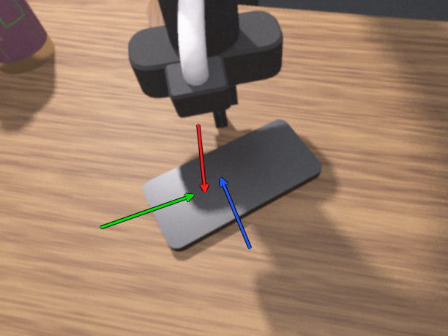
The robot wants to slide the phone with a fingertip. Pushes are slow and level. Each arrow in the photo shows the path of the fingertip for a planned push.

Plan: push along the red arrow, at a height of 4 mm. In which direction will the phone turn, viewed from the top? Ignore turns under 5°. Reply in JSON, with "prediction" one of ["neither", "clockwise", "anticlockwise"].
{"prediction": "anticlockwise"}

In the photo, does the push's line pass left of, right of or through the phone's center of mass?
Left of it

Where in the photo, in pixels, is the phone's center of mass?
(233, 179)

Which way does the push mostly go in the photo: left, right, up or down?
down

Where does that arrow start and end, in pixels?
From (198, 125) to (204, 190)
